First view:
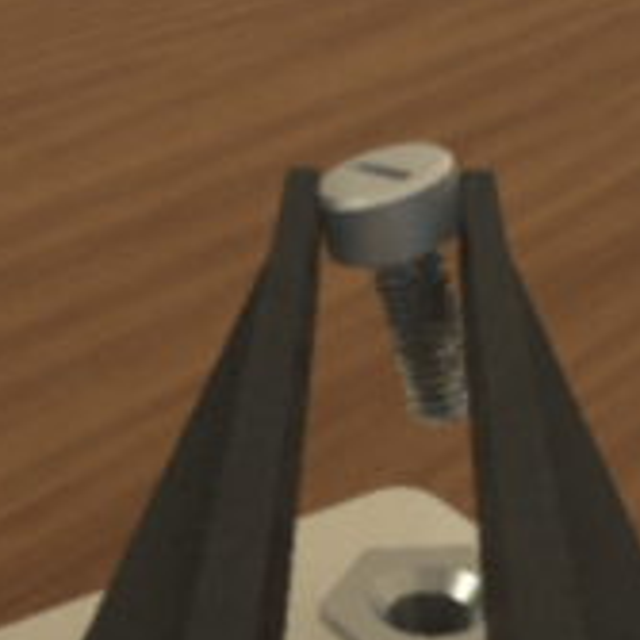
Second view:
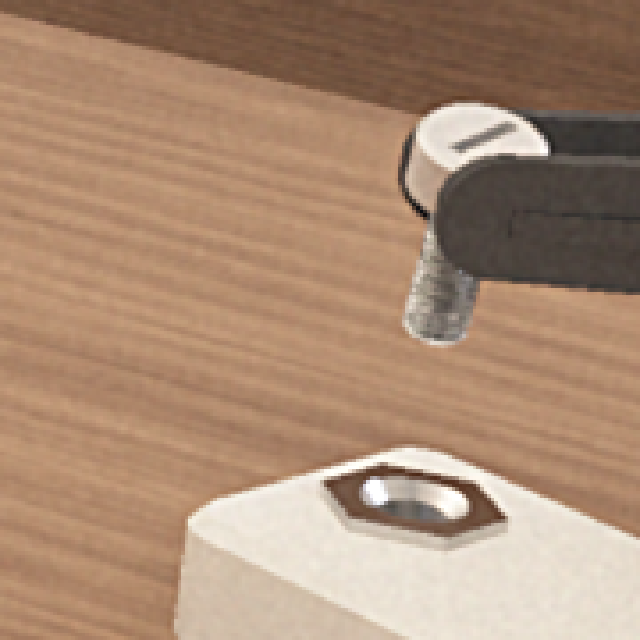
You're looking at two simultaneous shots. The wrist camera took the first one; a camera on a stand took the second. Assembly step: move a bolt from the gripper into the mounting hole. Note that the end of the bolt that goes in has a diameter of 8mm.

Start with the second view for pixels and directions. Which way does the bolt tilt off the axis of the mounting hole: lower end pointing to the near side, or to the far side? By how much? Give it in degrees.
Far side, 16 degrees
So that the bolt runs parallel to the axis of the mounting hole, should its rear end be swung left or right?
Left
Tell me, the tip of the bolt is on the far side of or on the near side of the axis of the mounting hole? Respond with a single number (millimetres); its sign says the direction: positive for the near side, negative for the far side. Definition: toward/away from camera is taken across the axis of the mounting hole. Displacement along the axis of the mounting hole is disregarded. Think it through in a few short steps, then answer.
The second view: lower end at (434, 327), mounting hole at (414, 499)
The first view: lower end at (448, 407), mounting hole at (429, 599)
Let g be the gap along the axis, d the offset away from the second view's camera, and s the offset to the right in the second view
s ≈ -1.1 mm
In the second view it looks 20.6 mm out along the axis: 0.93 g + 0.36 d = 20.6
In the first view it looks 1.7 mm across the axis (right is positive): 0.97 d - 0.26 s = 1.7
Solving: g = 21.6 mm, d = 1.5 mm
So: -1.5
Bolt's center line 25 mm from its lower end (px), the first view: (384, 186)
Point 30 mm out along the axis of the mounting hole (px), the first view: (433, 333)
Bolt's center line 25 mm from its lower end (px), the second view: (480, 150)
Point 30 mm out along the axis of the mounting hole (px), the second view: (454, 265)
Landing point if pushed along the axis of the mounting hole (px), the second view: (406, 493)
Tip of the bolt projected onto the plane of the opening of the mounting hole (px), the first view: (445, 596)
